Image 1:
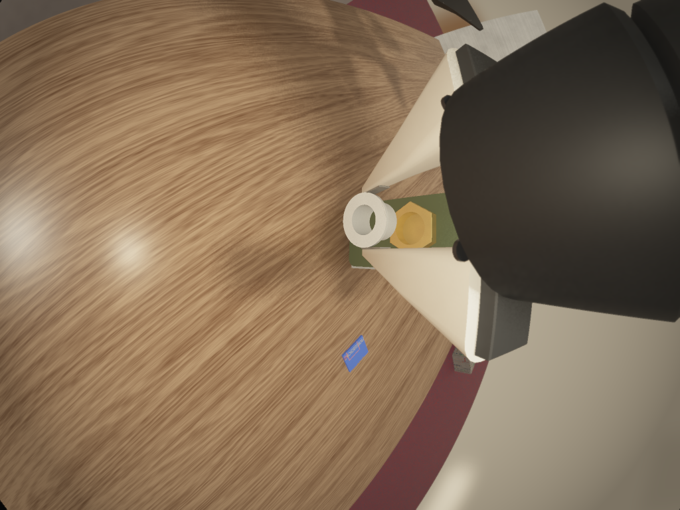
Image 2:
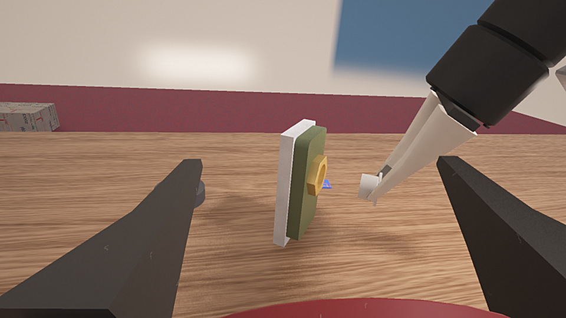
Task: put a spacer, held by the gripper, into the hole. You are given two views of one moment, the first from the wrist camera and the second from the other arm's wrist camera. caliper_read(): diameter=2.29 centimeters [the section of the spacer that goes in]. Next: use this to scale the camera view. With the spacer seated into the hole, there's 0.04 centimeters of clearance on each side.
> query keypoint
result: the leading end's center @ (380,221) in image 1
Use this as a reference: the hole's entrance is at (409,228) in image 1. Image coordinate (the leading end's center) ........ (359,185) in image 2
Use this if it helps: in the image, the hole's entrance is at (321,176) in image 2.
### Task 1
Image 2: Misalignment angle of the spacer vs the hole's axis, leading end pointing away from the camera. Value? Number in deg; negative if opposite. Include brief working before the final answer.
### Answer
If it were straight, the spacer would be seen about 85° from end-on
It's seen about 89° from end-on
Its rear end leans 89 - 85 = 4° away from the camera, so its leading end points toward the camera
So: -4

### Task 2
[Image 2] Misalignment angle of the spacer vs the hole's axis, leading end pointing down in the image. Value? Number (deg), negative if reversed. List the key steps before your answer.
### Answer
Leading end at (359,185)
10 mm back along its center line: (371,188)
If it were straight, that would be at (370,188)
The difference has a component of 0.4 px up in the image
At about 1.11 px/mm, that's 0.4 / 1.11 = 0.4 mm
Its rear end leans asin(0.4 / 10) = 2° that way, so its leading end points down in the image
So: 2

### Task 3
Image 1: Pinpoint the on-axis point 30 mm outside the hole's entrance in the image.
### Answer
(386,222)

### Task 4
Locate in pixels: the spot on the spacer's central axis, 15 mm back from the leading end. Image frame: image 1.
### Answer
(365,220)

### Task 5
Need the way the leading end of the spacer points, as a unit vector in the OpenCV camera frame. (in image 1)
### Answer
[0.69, -0.03, 0.72]

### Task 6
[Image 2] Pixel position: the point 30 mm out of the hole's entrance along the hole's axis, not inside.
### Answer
(352,184)

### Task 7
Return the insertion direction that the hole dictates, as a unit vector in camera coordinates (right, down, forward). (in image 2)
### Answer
[-0.91, -0.22, 0.35]

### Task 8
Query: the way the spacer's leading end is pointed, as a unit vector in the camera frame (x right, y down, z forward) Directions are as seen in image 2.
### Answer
[-0.94, -0.20, 0.28]

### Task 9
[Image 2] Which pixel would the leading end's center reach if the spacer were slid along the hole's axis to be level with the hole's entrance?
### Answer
(321,176)

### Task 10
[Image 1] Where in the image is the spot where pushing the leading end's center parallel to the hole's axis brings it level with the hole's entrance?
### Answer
(409,228)
